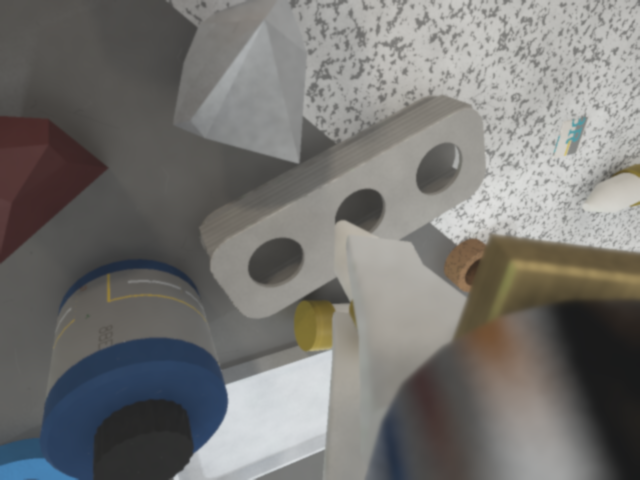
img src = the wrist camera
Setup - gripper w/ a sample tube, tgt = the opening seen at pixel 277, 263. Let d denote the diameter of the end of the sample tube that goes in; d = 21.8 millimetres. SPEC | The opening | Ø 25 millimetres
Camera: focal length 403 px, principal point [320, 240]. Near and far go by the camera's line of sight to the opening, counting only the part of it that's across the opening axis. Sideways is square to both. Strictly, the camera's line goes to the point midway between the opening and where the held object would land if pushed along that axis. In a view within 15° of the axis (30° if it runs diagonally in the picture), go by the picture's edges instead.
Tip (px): [341, 225]
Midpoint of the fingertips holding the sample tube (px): [370, 284]
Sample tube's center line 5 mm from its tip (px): [345, 233]
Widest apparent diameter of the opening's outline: 60 px
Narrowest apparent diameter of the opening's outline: 46 px
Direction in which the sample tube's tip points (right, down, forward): [-0.35, -0.66, 0.66]
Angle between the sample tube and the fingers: 28°
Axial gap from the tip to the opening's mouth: 8.8 mm
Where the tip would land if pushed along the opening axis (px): [331, 215]
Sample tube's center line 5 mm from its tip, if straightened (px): [346, 231]

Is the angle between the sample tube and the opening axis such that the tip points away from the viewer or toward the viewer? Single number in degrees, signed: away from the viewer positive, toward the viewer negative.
-8

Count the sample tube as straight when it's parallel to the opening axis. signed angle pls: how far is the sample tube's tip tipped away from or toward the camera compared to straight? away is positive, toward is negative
-8°

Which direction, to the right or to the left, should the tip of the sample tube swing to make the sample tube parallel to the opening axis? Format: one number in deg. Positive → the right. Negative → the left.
-8

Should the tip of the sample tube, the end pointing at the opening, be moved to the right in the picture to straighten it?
No

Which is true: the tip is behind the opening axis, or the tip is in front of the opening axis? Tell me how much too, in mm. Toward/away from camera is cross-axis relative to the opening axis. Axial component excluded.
In front, 2.9 mm

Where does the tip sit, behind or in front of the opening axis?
In front
